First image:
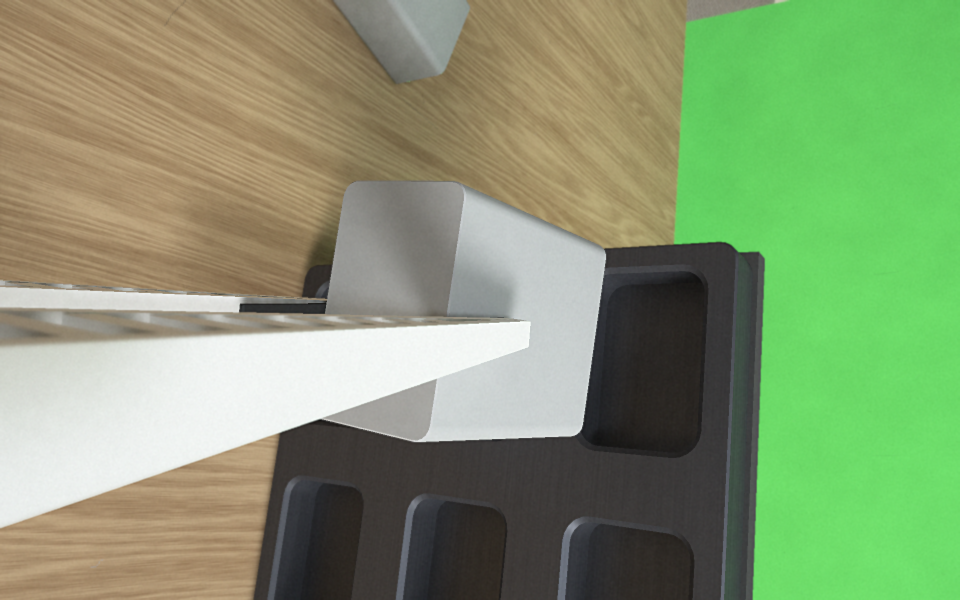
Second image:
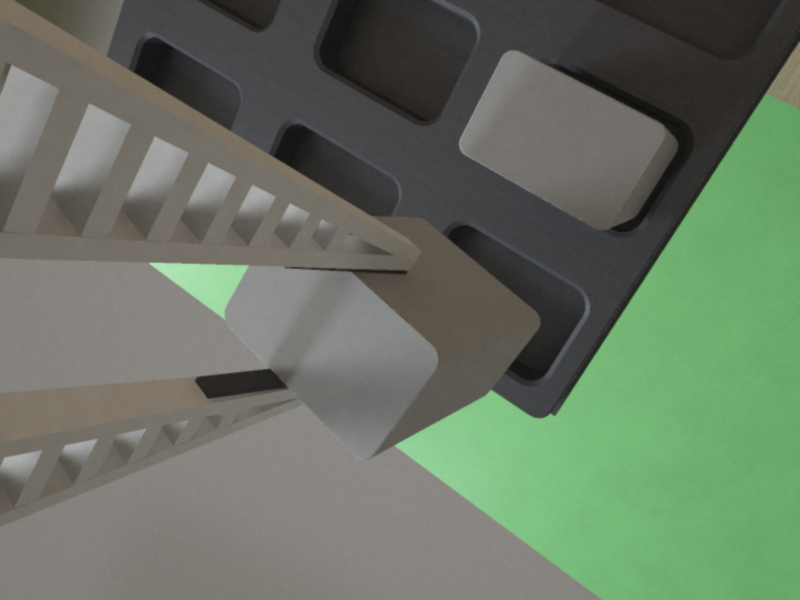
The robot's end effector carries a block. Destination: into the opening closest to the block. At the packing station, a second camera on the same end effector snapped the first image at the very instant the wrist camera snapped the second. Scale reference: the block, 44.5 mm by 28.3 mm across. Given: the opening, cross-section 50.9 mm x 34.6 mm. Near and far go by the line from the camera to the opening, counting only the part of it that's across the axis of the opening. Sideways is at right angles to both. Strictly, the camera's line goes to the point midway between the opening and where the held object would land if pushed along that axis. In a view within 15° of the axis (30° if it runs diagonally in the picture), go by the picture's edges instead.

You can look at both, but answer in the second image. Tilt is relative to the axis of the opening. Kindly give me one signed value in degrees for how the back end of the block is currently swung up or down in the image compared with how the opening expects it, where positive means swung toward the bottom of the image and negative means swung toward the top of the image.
-5.3°
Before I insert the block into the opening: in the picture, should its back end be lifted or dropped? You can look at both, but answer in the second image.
Dropped
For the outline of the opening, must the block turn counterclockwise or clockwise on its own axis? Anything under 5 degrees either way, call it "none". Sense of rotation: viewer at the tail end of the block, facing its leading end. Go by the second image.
Counterclockwise
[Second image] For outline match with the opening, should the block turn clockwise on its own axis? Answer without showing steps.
No
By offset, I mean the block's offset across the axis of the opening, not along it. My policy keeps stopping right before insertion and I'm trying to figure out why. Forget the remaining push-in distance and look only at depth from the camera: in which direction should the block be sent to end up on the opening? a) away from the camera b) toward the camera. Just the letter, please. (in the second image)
a
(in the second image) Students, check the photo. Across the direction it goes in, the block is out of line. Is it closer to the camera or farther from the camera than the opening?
Closer
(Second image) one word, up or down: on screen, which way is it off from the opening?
up
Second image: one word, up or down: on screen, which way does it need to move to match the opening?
down
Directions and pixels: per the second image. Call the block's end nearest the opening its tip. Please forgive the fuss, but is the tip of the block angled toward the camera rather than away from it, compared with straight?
Yes
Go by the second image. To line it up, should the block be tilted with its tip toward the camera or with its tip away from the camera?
Tilt it 2.8° with its tip away from the camera.
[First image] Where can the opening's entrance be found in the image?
(638, 357)
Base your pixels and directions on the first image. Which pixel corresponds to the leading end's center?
(540, 333)
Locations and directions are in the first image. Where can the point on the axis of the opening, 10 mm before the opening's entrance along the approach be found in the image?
(625, 351)
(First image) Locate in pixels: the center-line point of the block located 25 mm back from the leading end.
(483, 323)
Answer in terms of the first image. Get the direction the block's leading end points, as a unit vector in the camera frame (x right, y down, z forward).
[0.54, 0.13, 0.83]
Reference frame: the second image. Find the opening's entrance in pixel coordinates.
(495, 303)
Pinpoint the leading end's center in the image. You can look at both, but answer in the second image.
(448, 306)
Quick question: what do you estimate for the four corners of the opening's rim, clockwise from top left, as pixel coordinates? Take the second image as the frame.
(455, 217), (592, 300), (536, 389), (409, 306)
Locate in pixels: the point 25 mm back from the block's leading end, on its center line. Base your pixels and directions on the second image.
(403, 316)
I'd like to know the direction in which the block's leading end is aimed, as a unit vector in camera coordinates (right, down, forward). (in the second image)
[0.48, -0.09, 0.87]
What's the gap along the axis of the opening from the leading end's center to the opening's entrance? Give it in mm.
47.3 mm
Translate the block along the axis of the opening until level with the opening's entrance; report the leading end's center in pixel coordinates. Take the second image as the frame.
(498, 283)
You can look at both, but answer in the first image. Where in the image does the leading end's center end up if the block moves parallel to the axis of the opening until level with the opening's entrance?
(617, 366)
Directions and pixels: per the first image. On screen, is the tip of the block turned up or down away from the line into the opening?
up
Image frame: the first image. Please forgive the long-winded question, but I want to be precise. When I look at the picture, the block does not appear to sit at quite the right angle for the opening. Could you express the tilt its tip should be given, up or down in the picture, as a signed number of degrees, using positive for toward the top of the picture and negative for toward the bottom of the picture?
-5.7°
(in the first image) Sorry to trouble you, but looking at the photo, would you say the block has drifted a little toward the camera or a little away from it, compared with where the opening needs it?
away
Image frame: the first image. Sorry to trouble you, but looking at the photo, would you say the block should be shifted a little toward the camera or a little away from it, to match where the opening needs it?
toward
